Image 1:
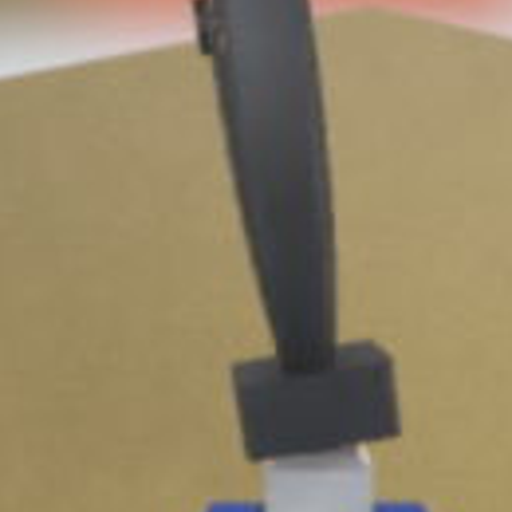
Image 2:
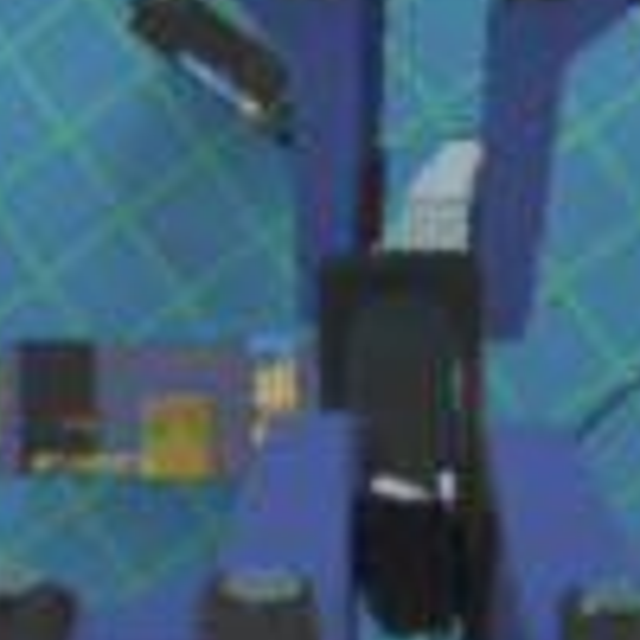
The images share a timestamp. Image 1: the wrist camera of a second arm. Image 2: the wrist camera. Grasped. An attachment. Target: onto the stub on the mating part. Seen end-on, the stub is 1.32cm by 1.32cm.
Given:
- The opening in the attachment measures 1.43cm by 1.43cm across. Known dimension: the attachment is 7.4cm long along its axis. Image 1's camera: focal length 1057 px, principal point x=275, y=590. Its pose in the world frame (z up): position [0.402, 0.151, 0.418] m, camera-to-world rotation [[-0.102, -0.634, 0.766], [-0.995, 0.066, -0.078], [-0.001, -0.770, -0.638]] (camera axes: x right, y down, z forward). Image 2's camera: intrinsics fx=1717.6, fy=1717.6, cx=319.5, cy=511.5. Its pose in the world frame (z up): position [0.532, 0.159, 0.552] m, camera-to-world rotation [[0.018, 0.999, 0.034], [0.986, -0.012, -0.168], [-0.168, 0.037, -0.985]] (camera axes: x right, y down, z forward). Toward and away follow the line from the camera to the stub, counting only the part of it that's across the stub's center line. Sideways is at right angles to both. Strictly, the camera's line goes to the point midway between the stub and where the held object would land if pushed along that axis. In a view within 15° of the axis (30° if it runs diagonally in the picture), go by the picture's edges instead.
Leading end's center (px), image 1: x=317, y=433
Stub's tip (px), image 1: x=317, y=445
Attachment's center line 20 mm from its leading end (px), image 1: x=293, y=270
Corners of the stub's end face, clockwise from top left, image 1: x=278, y=436, x=354, y=436, x=359, y=455, x=278, y=455
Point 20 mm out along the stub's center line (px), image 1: x=319, y=284
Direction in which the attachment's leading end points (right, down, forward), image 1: [0.16, 0.92, 0.36]
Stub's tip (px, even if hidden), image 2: x=399, y=339
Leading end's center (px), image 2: x=398, y=327
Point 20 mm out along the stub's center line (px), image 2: x=373, y=384
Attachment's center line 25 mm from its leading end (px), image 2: x=402, y=388
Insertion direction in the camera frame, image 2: [0.19, -0.34, 0.92]
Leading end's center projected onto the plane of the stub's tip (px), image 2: x=400, y=323
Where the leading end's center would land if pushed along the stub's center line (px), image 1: x=317, y=449
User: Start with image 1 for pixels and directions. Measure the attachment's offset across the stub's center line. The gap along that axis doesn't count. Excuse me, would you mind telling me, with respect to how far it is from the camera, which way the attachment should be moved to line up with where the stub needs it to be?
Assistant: Farther from the camera
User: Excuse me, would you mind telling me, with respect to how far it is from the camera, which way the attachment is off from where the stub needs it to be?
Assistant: Too near the camera
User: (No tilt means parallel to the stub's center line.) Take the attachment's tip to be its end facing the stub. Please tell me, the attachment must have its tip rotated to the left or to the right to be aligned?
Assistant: To the left.
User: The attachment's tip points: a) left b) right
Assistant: b
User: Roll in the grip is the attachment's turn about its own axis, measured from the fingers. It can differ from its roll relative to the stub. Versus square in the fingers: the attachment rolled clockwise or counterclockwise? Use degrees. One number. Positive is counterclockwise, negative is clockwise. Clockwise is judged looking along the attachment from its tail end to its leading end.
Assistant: 3
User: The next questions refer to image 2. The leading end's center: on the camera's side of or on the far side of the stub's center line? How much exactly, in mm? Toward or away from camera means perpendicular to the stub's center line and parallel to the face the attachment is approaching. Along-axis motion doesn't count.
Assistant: 1.8 mm to the camera's side
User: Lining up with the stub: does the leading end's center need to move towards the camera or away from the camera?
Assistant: Away
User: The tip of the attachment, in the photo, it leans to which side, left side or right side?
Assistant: left
